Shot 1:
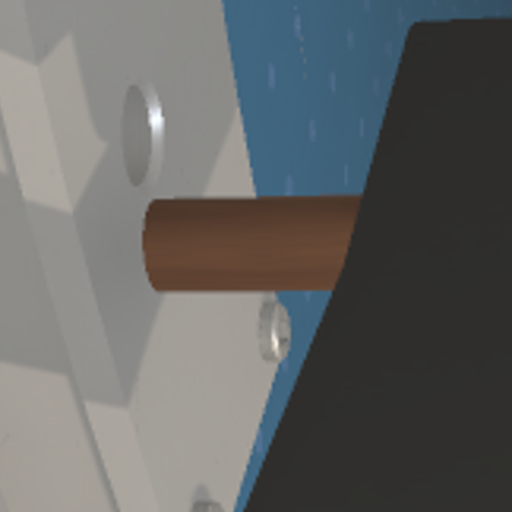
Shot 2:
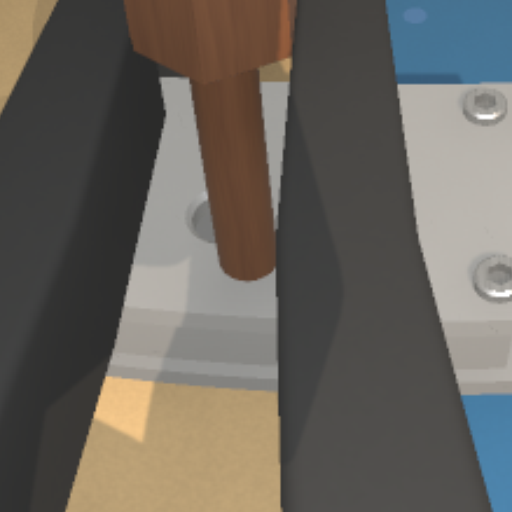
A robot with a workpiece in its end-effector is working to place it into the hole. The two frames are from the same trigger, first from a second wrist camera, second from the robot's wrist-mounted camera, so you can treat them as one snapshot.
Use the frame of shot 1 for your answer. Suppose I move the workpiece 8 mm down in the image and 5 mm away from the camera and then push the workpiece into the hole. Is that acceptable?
No. That move goes the wrong way. Move the workpiece 8 mm up in the image and 5 mm away from the camera. Then guide it straight in.
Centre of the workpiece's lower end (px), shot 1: (158, 245)
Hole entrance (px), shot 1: (143, 135)
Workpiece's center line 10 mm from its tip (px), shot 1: (288, 243)
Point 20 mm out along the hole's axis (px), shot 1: (392, 131)
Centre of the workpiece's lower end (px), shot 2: (248, 258)
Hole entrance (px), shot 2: (222, 215)
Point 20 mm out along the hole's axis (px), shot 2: (205, 106)
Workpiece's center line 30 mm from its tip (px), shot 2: (223, 74)
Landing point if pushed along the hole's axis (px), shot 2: (250, 272)
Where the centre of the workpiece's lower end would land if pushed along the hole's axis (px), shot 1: (121, 245)
